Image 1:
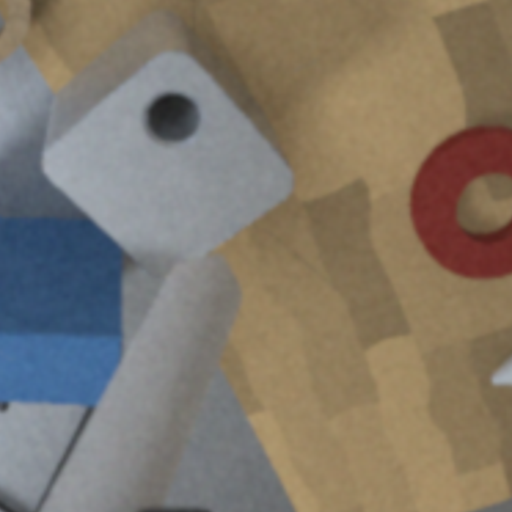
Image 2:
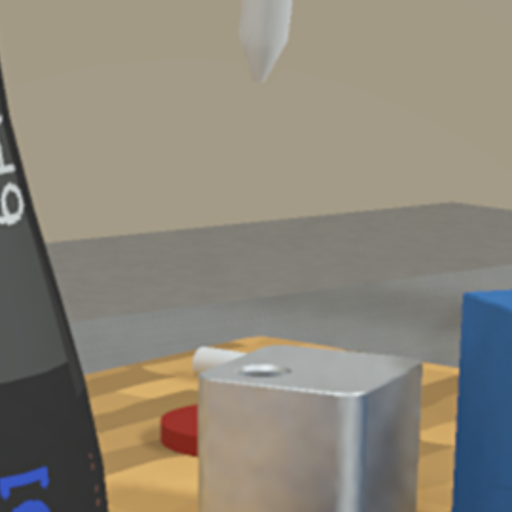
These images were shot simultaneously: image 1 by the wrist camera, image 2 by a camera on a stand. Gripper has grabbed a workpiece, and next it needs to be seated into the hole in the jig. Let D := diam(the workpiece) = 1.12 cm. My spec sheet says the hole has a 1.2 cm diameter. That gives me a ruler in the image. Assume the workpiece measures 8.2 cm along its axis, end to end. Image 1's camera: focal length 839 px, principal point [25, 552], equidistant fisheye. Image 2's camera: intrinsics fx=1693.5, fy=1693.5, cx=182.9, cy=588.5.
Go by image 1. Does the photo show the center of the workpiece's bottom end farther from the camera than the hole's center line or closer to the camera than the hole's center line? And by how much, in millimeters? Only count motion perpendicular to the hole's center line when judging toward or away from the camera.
closer, 0.4 mm

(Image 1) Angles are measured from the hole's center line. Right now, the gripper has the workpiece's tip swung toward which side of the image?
Right

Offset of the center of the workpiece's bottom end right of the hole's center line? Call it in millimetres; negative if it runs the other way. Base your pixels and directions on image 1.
+2.5

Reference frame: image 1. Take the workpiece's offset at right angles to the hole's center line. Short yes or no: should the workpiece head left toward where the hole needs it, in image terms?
Yes
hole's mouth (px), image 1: [174, 119]
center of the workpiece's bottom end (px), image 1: [217, 261]
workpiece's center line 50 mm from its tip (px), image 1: [120, 471]
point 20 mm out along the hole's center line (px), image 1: [180, 152]
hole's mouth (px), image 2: [262, 371]
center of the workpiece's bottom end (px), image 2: [258, 80]
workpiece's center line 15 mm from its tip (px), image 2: [265, 15]
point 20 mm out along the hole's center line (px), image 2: [263, 288]
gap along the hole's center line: 67.5 mm
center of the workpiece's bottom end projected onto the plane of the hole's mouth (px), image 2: [255, 369]
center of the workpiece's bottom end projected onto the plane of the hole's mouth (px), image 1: [185, 116]
